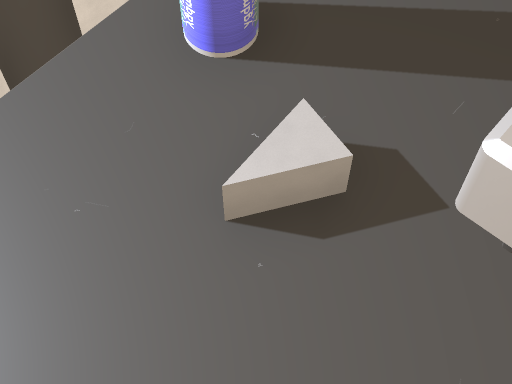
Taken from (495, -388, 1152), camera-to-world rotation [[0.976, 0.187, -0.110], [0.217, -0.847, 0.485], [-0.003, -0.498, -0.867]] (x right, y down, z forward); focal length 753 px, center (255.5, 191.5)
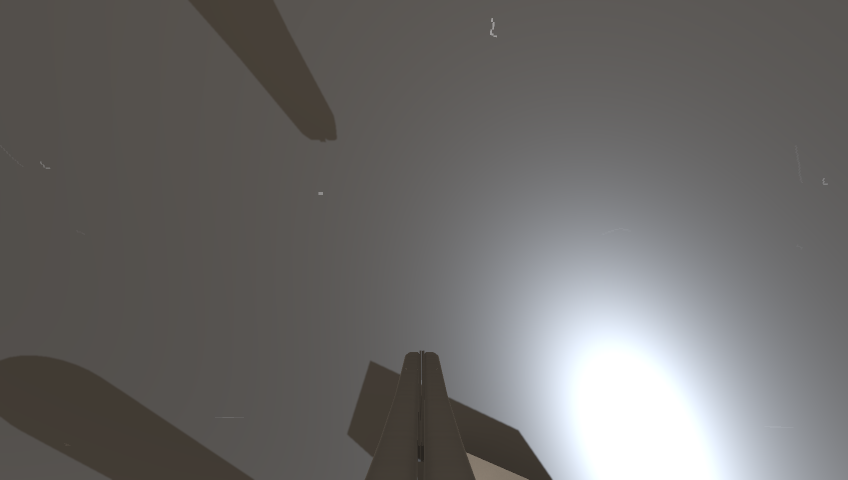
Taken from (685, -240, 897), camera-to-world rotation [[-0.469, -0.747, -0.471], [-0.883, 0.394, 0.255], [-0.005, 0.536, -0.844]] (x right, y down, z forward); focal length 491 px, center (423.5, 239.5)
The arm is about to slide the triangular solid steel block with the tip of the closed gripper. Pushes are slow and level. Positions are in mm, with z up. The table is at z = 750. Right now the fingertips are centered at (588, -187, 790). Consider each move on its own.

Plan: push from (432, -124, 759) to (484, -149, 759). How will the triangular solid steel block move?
It slides, and turns clockwise by about 40° (seen from above).

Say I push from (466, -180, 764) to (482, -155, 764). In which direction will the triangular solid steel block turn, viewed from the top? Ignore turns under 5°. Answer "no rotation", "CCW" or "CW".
CCW

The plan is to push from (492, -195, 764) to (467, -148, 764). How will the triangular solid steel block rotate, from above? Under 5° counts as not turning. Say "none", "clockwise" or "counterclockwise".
counterclockwise

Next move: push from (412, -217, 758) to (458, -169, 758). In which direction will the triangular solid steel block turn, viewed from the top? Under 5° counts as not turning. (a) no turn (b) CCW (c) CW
c

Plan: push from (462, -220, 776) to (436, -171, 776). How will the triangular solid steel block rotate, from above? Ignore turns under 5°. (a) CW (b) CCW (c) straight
a

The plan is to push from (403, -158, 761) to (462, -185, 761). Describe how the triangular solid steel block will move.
It slides, and turns counterclockwise by about 45° (seen from above).
